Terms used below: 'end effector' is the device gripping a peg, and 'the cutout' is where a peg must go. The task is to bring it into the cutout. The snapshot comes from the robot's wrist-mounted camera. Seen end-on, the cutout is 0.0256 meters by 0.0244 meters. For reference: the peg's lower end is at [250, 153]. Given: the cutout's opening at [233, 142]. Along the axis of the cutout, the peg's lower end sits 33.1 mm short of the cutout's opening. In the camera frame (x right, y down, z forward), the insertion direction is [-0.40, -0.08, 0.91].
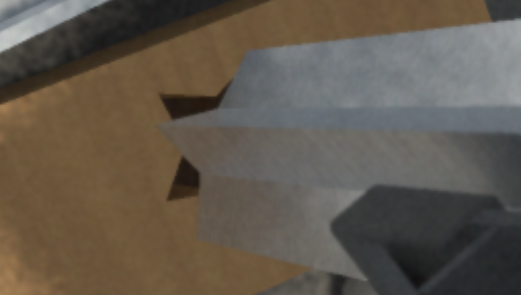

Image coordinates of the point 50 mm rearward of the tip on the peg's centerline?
[393, 163]
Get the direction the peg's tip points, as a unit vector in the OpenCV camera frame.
[-0.40, -0.08, 0.91]
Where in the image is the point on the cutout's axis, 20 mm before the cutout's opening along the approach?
[275, 145]
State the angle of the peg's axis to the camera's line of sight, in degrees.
17°
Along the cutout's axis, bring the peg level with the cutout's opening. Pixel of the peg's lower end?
[183, 149]
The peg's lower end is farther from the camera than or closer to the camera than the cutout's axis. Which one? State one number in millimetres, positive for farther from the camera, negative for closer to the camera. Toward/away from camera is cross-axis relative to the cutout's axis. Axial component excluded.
-7.6
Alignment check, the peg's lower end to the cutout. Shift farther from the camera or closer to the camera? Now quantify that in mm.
farther, 7.6 mm
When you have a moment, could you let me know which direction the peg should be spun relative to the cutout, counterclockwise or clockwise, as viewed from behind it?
Clockwise
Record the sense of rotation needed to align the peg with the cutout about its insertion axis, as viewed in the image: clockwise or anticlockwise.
clockwise
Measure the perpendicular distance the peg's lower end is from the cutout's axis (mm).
7.7 mm
